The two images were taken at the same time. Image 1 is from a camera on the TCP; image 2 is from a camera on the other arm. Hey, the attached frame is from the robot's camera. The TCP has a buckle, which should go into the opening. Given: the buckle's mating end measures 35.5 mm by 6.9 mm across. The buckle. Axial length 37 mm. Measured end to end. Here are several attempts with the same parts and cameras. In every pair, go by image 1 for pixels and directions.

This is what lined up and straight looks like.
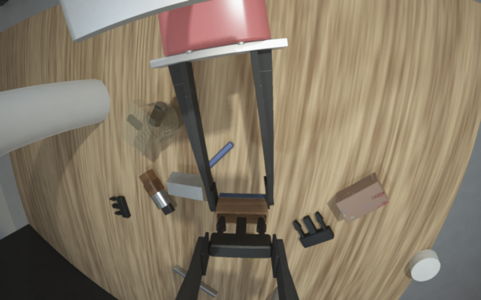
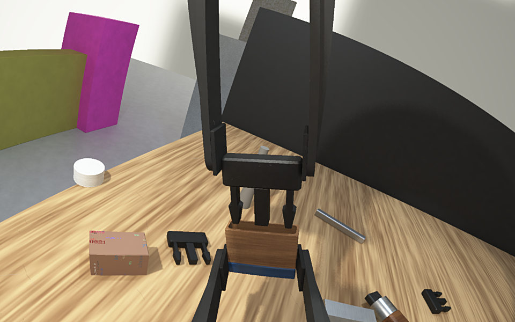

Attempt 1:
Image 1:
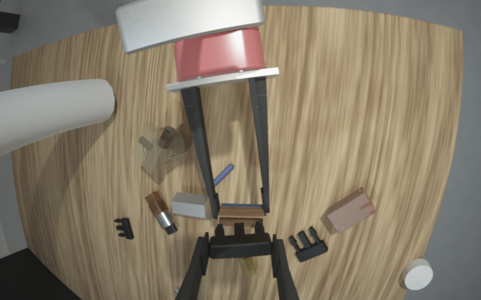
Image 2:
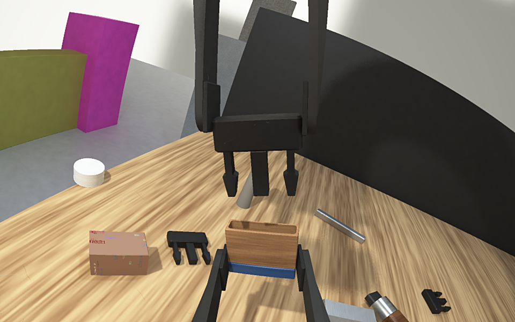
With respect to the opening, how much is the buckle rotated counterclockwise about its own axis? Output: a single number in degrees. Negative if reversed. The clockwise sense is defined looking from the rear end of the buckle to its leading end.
5.0

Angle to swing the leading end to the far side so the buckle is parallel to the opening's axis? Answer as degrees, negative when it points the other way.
-0.2

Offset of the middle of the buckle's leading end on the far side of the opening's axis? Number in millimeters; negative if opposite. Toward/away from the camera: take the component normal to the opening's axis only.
-6.9

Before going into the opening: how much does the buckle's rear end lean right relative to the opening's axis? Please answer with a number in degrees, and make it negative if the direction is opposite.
2.9

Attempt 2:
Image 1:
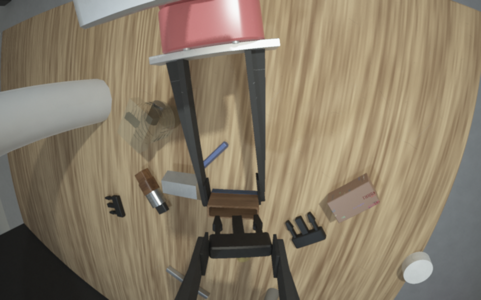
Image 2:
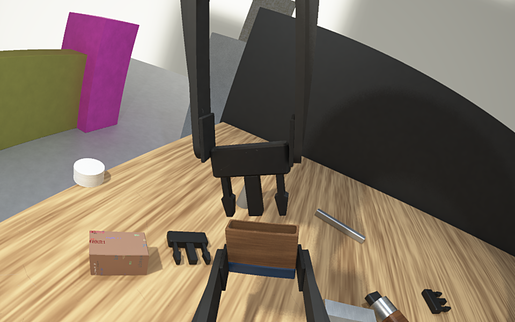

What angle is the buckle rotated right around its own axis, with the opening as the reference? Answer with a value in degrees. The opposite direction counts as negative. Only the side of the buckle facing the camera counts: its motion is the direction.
-1.3

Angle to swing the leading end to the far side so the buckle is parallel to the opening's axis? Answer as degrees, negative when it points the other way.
4.6

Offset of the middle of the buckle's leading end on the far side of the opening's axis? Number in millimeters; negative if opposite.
0.4

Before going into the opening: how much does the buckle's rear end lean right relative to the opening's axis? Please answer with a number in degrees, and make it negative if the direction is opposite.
6.6

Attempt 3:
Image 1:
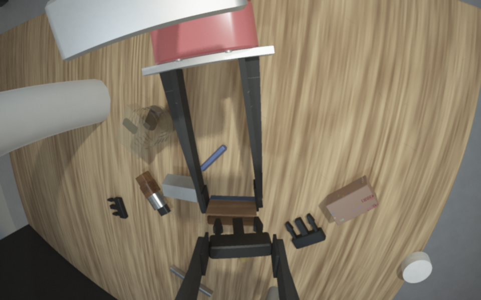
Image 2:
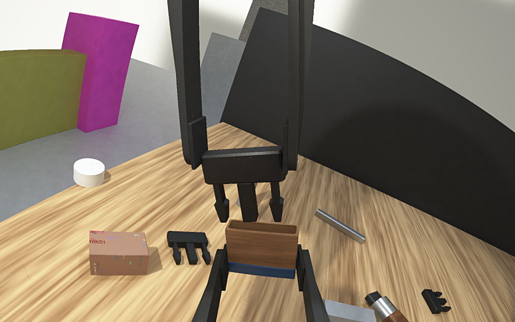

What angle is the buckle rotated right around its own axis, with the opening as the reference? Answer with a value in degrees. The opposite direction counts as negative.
-2.0

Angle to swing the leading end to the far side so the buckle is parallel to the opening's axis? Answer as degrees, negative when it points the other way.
-1.7

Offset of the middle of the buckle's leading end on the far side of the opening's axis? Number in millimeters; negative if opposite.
-4.7

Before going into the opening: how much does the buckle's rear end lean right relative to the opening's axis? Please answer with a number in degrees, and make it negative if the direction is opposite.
5.5

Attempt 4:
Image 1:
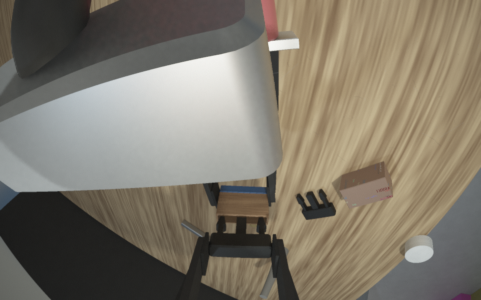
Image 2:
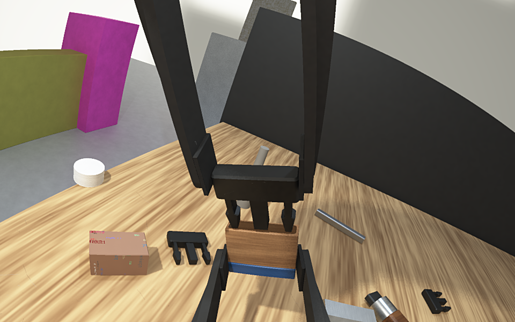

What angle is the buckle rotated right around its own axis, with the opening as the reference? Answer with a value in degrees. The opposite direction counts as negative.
0.0

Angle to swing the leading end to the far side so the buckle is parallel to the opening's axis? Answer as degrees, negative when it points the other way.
-18.4

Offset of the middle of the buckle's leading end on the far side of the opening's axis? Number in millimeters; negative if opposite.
-2.9

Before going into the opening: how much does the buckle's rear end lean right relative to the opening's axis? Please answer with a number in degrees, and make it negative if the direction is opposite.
0.9
